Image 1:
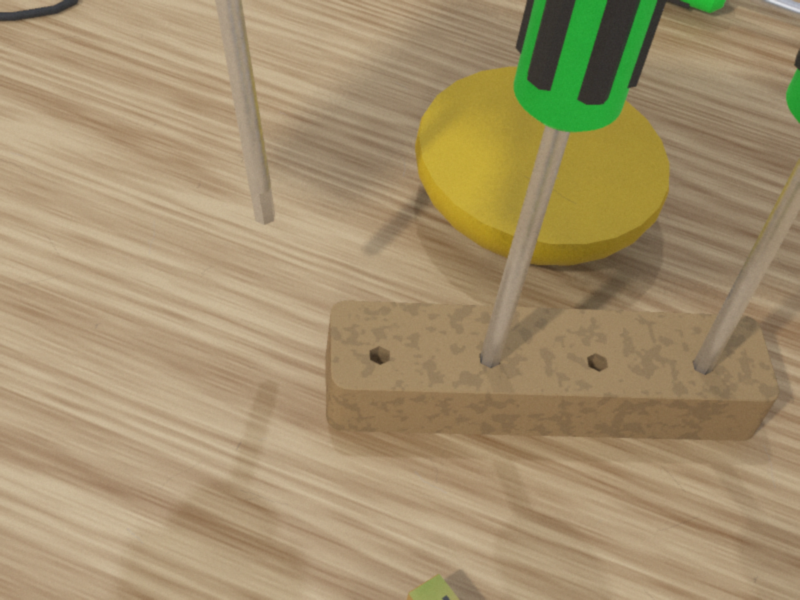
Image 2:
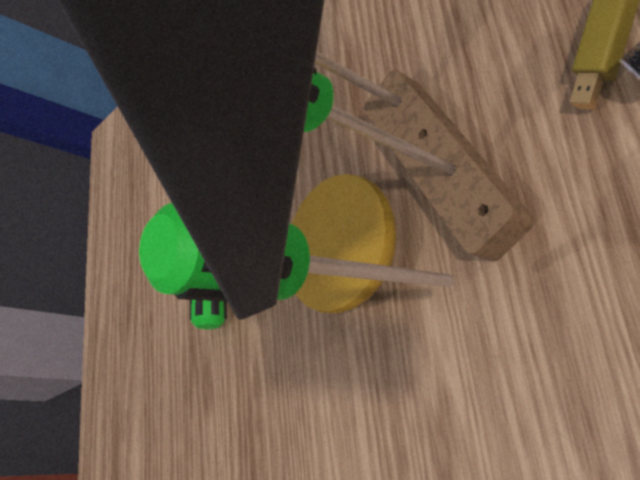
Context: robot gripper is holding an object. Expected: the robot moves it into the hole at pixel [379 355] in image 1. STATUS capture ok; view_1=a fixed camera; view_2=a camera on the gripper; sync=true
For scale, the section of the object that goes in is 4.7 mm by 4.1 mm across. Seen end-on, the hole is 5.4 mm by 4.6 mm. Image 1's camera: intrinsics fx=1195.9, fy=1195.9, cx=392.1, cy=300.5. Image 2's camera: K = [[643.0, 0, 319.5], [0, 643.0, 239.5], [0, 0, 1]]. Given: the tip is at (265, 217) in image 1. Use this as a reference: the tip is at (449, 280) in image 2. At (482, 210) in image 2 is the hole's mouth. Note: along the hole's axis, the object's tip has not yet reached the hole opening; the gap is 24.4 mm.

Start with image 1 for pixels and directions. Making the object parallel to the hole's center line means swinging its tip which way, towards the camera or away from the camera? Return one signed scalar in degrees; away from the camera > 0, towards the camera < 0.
-1.0

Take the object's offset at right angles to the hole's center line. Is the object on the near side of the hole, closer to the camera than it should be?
No

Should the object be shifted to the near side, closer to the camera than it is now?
Yes
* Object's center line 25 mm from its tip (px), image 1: (251, 133)
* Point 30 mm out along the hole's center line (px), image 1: (394, 269)
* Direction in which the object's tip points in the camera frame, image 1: [0.03, 0.62, 0.78]
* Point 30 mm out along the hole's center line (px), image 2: (437, 190)
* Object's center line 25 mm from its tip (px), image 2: (411, 276)
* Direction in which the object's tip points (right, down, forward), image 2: [0.65, 0.11, 0.75]
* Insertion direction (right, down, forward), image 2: [0.72, 0.21, 0.66]
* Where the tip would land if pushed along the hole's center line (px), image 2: (487, 291)
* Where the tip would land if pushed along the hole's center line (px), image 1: (262, 289)
